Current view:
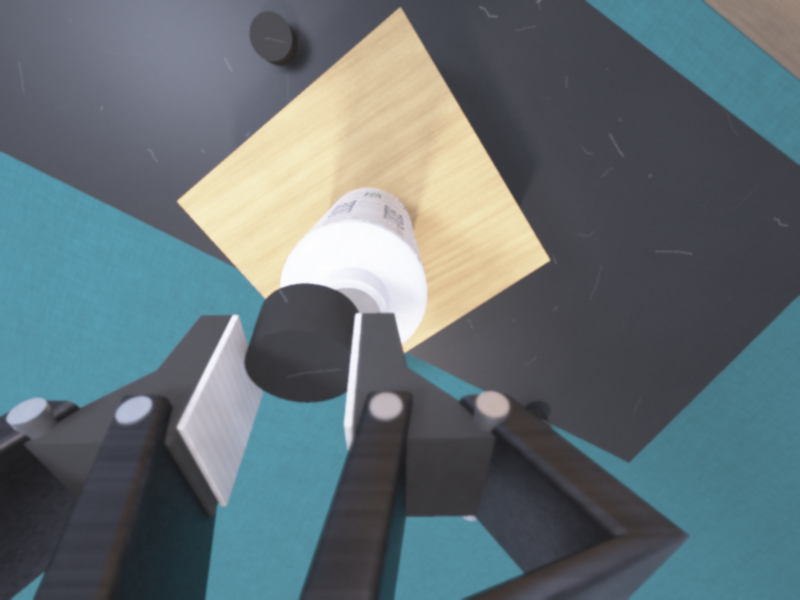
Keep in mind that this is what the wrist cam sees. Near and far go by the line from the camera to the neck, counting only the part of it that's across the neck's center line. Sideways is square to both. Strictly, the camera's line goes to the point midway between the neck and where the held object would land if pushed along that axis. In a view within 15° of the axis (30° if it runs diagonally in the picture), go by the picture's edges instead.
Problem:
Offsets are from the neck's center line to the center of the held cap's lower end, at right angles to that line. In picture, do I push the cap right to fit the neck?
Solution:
Yes
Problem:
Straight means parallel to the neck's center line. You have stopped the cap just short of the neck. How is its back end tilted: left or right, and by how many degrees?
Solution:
Right, 8°
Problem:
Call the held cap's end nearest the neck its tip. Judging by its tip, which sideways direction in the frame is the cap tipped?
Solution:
Left
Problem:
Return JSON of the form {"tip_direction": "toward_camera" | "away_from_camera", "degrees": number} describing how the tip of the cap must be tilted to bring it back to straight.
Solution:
{"tip_direction": "away_from_camera", "degrees": 18}
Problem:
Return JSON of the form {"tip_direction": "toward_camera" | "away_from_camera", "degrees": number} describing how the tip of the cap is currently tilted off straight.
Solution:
{"tip_direction": "toward_camera", "degrees": 18}
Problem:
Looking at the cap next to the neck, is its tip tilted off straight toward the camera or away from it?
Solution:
Its tip is tilted off toward the camera.
